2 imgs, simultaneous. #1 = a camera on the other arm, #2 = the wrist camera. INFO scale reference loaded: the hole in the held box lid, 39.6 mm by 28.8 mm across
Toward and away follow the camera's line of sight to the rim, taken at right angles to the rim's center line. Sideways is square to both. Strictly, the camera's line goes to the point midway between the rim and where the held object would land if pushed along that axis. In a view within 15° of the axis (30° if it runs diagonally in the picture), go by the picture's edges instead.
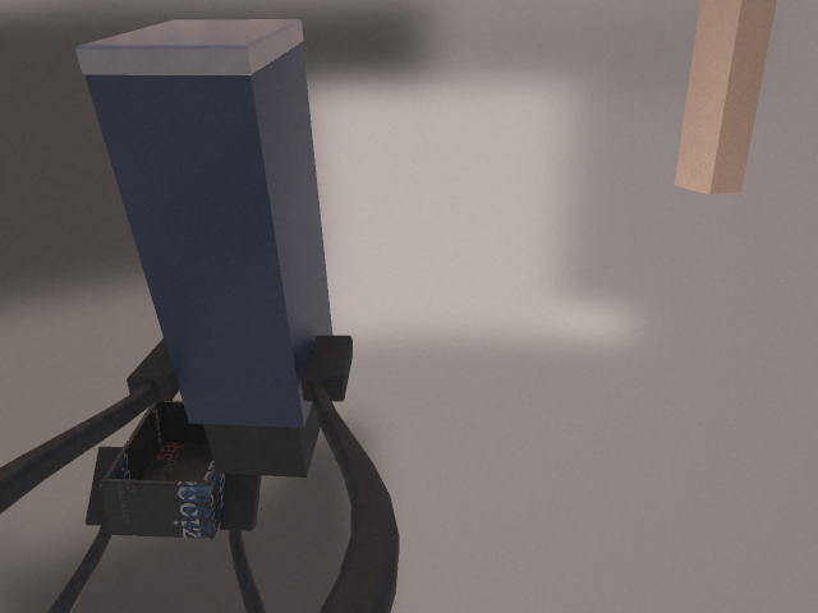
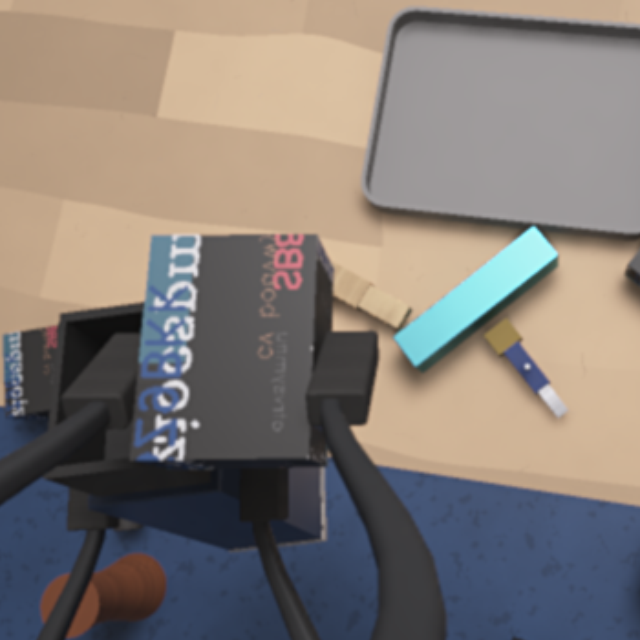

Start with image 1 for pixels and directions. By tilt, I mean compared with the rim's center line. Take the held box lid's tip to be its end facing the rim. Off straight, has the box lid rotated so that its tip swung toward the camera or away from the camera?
Away from the camera
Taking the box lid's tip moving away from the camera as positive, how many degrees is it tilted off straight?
4°
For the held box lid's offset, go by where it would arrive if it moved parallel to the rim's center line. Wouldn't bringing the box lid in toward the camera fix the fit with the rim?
Yes
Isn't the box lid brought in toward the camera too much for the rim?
No
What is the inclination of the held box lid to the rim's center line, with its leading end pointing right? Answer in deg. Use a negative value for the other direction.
8
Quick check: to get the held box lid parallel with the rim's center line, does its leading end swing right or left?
left
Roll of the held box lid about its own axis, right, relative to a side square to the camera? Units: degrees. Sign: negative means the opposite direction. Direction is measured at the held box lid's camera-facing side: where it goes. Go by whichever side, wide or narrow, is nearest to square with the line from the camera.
-22
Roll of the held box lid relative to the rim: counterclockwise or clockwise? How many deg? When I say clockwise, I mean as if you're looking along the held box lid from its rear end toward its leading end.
clockwise, 6 deg
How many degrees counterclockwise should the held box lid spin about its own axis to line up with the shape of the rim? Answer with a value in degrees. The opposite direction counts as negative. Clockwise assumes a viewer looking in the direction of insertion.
6
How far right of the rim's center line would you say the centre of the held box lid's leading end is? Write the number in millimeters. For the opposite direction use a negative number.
-30
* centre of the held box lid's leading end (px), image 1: (179, 438)
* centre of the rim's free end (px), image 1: (278, 429)
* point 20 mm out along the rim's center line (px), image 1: (286, 471)
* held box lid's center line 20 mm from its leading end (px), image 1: (184, 484)
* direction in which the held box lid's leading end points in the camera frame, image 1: [0.08, -0.90, -0.43]
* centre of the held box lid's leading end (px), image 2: (255, 365)
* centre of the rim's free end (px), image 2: (112, 384)
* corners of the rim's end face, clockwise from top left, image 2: (59, 313), (175, 297), (169, 462), (43, 479)
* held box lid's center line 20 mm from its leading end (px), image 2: (229, 344)
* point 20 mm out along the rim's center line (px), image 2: (60, 354)
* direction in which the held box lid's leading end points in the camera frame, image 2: [-0.01, 0.26, 0.96]
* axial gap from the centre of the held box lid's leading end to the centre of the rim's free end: 4 mm
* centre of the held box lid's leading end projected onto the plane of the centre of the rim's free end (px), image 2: (262, 372)
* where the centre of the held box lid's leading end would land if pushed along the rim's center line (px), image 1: (176, 429)
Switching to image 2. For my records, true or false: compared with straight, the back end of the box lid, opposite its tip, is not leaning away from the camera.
True
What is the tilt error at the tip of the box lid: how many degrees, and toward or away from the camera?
9° away from the camera
